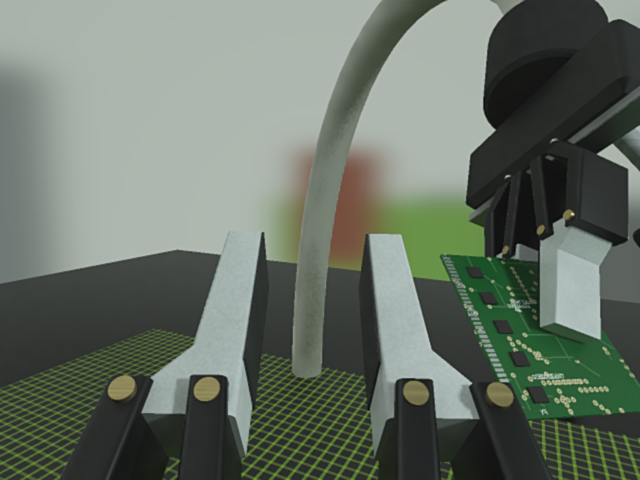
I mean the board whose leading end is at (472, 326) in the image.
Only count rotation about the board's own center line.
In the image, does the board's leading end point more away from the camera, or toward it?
toward

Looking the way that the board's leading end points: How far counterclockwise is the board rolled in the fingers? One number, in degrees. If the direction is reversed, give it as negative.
-19.3

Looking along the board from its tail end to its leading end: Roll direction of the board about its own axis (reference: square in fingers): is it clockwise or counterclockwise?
clockwise

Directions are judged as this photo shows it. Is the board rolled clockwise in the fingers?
no

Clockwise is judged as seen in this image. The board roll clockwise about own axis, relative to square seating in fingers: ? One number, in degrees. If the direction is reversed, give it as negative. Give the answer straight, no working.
-19.3
